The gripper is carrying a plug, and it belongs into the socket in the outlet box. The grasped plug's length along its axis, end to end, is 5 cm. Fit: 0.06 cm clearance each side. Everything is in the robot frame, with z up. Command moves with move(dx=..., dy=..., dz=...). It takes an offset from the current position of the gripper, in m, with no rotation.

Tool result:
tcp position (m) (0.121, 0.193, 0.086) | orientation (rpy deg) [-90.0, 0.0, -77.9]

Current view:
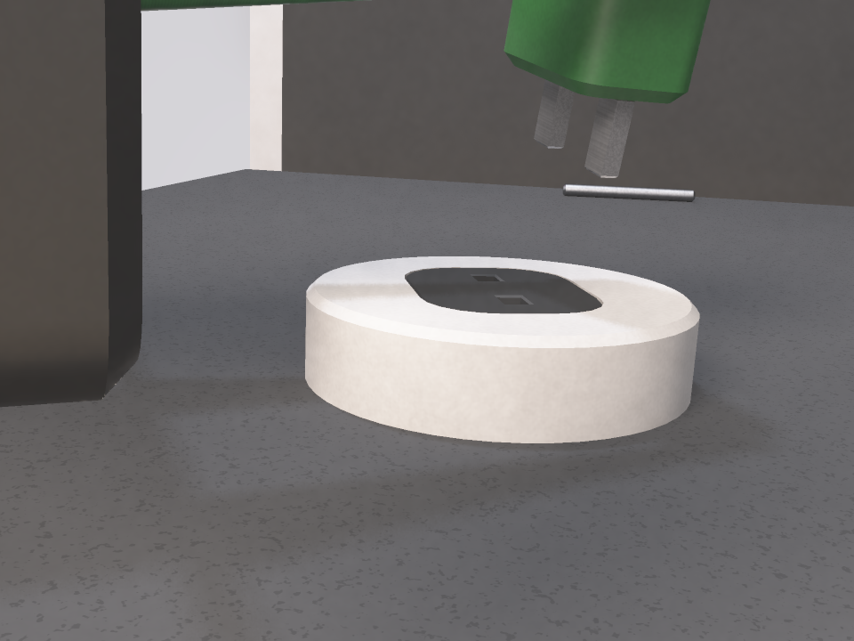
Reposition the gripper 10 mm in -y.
move(dx=0.000, dy=-0.010, dz=0.000)
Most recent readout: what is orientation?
[-90.0, 0.0, -77.9]
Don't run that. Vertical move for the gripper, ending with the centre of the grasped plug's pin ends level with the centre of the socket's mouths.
move(dx=0.000, dy=0.000, dz=-0.027)
